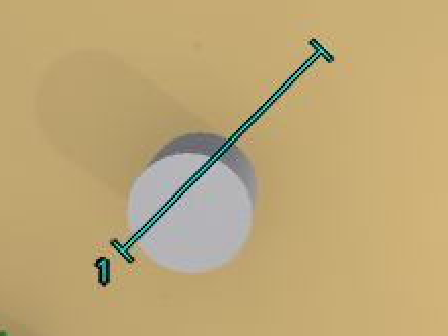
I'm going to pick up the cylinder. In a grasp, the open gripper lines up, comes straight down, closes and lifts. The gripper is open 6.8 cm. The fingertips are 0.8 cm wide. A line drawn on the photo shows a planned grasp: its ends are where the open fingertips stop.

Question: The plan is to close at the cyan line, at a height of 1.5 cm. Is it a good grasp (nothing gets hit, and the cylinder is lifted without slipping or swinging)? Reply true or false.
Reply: true
